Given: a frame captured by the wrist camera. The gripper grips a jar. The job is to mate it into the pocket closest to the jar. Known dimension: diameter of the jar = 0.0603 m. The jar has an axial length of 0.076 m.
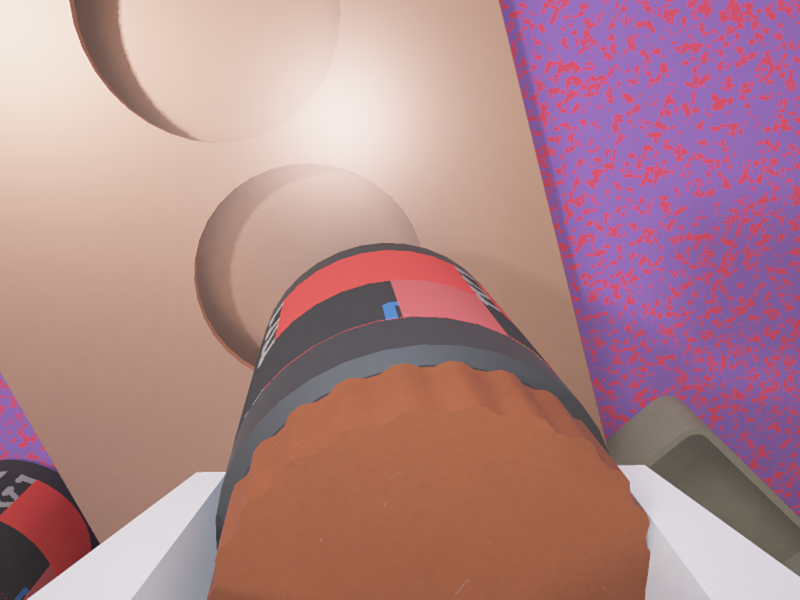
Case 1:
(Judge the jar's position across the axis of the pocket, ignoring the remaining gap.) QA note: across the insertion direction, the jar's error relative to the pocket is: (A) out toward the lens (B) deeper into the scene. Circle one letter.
B
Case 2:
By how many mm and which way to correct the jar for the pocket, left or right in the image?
18.0 mm left
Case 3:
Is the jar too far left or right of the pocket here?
right
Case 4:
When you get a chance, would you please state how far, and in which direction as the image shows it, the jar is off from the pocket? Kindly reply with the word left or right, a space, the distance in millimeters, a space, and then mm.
right 18.0 mm
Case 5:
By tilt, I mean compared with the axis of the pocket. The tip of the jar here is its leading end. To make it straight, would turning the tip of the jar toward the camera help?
No
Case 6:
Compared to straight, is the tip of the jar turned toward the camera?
Yes
